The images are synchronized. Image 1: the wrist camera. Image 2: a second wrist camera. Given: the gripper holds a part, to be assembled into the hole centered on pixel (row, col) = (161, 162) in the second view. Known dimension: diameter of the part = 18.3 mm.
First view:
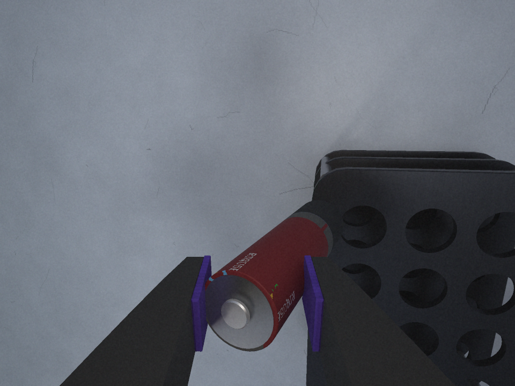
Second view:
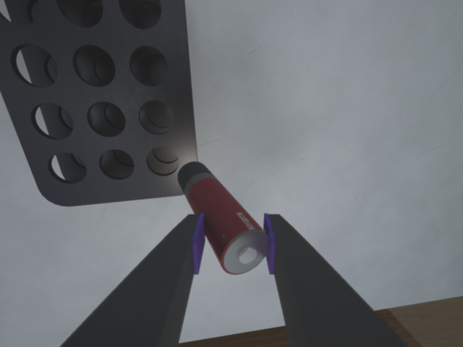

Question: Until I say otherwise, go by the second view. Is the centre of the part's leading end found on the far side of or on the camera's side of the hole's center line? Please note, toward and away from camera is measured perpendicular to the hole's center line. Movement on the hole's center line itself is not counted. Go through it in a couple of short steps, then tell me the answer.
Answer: The second view: leading end at (193, 176), hole at (162, 161)
The first view: leading end at (319, 223), hole at (362, 227)
Let g be the gap along the axis, d the offset away from the second view's camera, and s the offset to the right in the second view
s ≈ 18.3 mm
In the second view it looks 2.2 mm out along the axis: 0.33 g + 0.93 d - 0.19 s = 2.2
In the first view it looks -5.0 mm out along the axis: 0.38 g - 0.79 d - 0.49 s = -5.0
Solving: g = 13.3 mm, d = 1.4 mm
Final answer: Far side
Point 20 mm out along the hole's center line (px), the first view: (368, 248)
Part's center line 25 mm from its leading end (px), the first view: (298, 246)
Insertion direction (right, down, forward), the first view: [0.19, -0.28, 0.94]
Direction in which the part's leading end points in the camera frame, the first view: [0.43, -0.20, 0.88]
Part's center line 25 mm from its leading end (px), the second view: (207, 196)
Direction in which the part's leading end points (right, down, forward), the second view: [-0.43, -0.38, 0.82]
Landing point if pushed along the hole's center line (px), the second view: (192, 168)
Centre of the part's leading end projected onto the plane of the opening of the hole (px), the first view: (320, 211)

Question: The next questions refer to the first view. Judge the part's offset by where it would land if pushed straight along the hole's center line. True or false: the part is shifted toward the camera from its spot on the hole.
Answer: True

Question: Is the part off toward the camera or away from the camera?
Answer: toward the camera
